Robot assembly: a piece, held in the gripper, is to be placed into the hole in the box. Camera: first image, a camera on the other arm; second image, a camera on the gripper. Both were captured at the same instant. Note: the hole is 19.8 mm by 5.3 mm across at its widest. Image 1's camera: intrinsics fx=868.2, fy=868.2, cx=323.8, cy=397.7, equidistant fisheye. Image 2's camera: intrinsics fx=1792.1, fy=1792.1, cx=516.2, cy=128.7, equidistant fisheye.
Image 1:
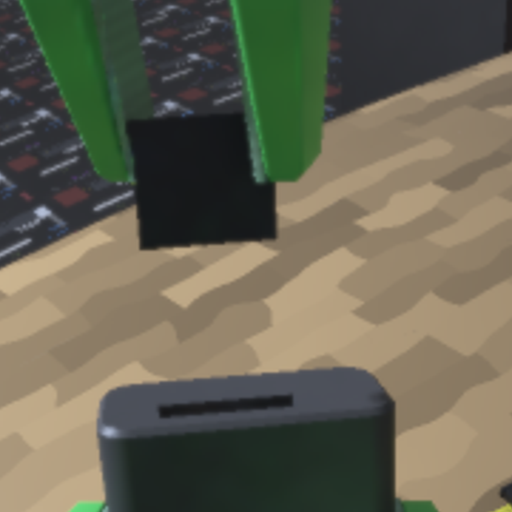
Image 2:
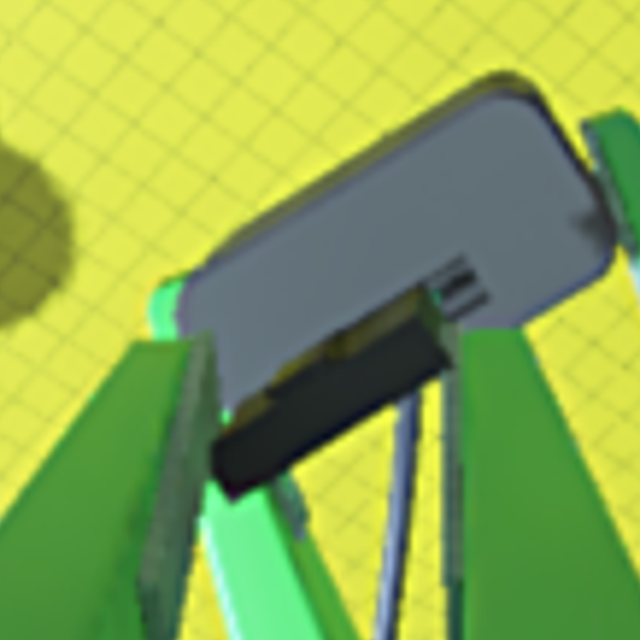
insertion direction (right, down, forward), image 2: [-0.02, -0.10, 1.00]
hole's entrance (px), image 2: (391, 329)
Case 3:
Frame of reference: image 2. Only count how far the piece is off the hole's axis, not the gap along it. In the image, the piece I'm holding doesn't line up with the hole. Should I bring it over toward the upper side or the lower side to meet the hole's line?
lower
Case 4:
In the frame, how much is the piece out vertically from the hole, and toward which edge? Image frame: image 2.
2 mm, toward the top edge
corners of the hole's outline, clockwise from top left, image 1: (158, 405), (292, 394), (298, 406), (158, 418)
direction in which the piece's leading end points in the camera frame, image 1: [0.04, 0.95, 0.31]
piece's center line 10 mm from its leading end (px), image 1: (203, 171)
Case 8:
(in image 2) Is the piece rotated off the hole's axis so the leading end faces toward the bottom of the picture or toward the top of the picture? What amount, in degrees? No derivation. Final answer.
down, 1°
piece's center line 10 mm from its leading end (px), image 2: (332, 390)
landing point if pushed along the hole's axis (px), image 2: (364, 310)
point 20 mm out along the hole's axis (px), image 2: (379, 377)
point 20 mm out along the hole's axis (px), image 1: (219, 267)
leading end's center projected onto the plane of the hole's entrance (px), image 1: (217, 399)
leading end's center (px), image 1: (207, 243)
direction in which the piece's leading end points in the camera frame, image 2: [0.01, -0.08, 1.00]
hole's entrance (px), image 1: (227, 406)
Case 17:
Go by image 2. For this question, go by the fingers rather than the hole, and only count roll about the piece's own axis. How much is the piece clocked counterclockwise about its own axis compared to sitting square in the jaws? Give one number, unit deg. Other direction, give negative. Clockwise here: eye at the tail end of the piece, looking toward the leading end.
32
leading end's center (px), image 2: (345, 364)
